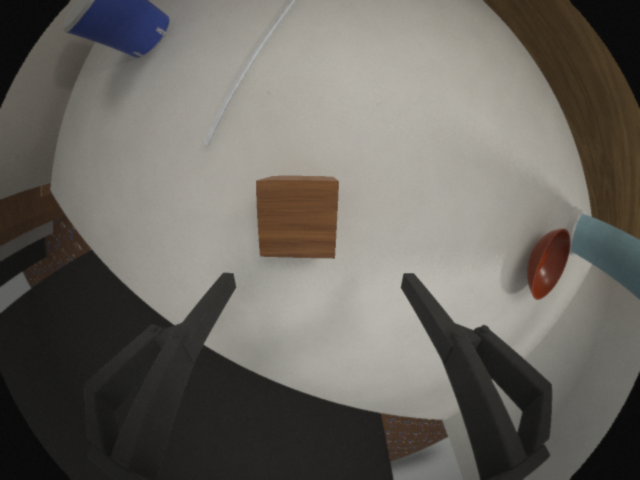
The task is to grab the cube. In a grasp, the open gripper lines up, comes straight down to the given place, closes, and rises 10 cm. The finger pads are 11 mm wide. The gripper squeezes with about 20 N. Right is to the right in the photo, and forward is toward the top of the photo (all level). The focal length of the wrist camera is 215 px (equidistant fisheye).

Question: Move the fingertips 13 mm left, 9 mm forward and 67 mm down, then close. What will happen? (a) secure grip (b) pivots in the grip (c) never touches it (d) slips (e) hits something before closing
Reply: a

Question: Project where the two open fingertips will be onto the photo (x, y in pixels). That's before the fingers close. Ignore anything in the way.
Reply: (245, 234) and (363, 234)

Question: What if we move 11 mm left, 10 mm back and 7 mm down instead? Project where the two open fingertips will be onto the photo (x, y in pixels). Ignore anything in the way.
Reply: (226, 287) and (381, 289)

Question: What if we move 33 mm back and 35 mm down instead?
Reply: (255, 292) and (381, 292)
